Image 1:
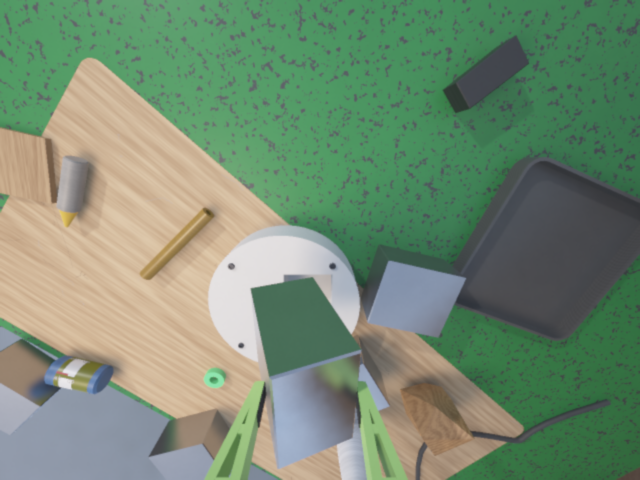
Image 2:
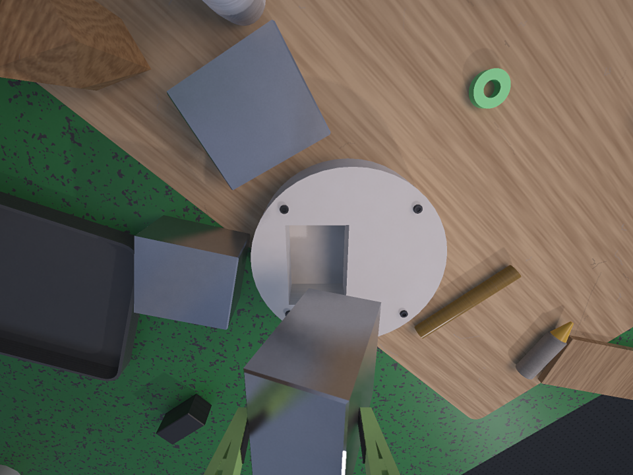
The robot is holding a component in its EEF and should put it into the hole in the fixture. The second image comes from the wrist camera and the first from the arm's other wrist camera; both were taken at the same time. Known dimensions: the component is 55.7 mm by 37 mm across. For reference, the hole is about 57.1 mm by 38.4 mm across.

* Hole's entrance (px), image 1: (308, 306)
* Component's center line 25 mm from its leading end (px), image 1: (294, 349)

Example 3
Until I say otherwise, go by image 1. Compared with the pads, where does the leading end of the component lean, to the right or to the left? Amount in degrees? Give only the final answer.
20.4° left

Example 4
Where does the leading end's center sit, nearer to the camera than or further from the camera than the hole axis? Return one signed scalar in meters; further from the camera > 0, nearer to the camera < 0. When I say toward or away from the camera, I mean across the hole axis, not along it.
-0.0173

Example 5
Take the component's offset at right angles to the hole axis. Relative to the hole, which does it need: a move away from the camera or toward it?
away
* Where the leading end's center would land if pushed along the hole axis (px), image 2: (336, 292)
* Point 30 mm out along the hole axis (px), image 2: (317, 293)
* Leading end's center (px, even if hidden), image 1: (284, 319)
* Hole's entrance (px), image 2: (317, 267)
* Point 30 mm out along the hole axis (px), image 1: (306, 330)

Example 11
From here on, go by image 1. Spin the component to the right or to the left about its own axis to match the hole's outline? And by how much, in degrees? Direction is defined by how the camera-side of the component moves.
0.2° left
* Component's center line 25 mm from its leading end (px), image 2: (326, 374)
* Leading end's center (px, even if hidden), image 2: (341, 340)

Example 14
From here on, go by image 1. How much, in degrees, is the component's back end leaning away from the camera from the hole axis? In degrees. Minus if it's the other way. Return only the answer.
1.1

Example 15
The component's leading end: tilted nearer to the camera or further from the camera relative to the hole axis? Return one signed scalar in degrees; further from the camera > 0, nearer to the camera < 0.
-1.1
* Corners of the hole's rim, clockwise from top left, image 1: (283, 274), (332, 274), (331, 335), (286, 335)
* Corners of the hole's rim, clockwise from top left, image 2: (285, 225), (349, 225), (345, 304), (288, 304)
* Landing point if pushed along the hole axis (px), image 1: (291, 285)

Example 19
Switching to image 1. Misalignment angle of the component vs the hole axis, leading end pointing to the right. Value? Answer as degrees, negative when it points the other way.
-20.8

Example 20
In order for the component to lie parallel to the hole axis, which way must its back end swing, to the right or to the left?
Left

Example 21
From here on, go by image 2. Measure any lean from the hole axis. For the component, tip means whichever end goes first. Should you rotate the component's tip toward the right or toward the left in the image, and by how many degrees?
Toward the left, 20.1°

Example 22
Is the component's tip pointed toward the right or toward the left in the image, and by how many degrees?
Toward the right, 20.1°

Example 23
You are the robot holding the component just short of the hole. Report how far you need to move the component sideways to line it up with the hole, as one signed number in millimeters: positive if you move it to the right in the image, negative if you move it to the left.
-11.6 mm

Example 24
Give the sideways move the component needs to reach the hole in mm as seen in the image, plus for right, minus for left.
-11.6 mm
